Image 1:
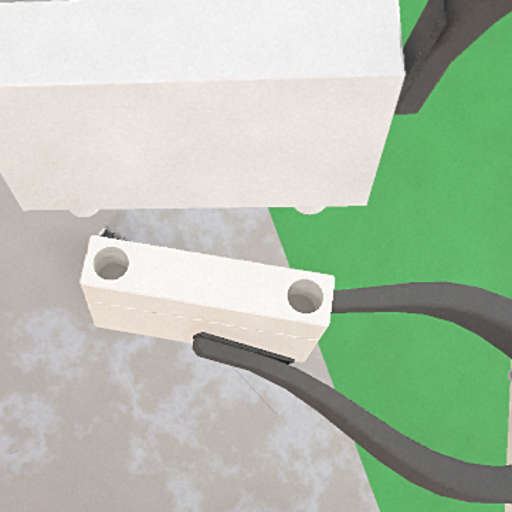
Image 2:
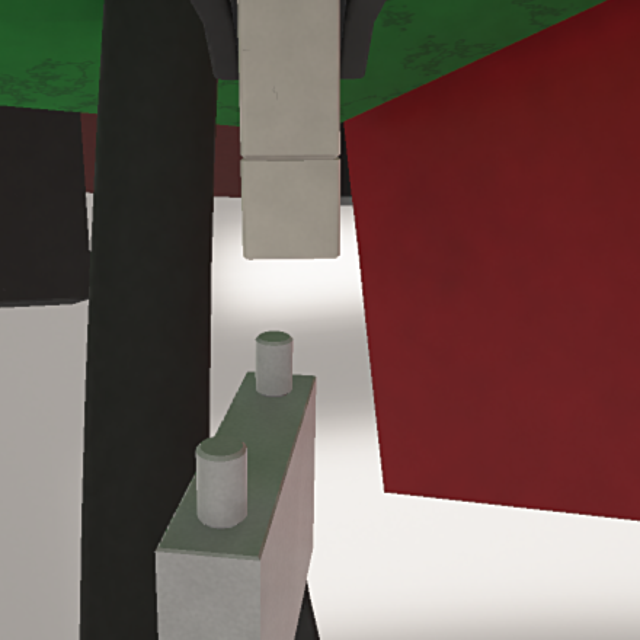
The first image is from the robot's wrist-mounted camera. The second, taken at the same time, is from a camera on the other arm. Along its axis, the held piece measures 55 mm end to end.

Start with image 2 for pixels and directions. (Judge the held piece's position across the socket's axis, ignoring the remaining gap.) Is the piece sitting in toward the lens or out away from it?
out
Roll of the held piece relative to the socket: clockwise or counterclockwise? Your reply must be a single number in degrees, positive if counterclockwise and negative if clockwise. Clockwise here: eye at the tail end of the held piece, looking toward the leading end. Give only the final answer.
8.7
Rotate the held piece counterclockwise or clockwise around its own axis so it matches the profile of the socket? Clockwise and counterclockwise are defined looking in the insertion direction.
Clockwise
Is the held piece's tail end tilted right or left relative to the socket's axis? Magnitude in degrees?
Left, 1.0°
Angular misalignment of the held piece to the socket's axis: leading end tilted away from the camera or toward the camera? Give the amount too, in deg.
Toward, 5.3°
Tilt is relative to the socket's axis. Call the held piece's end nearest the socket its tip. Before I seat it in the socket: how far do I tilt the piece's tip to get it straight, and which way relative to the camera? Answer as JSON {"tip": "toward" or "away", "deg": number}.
{"tip": "away", "deg": 5.3}
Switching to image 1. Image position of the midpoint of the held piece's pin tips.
(195, 200)
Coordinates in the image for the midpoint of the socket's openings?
(207, 279)
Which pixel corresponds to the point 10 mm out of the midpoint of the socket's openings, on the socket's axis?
(209, 265)
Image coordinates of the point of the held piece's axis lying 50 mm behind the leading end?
(175, 56)
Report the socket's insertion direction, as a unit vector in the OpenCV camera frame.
[0.01, 0.33, 0.94]
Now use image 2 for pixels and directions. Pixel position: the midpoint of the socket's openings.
(291, 228)
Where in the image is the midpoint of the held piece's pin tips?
(251, 382)
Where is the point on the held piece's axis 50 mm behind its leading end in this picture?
(252, 625)
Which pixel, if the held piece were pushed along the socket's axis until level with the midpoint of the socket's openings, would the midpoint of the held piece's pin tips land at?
(248, 225)
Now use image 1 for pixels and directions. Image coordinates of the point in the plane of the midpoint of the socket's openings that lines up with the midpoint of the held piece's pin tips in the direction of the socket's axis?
(193, 248)
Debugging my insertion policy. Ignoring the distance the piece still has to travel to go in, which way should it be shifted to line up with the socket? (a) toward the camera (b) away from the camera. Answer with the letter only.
a
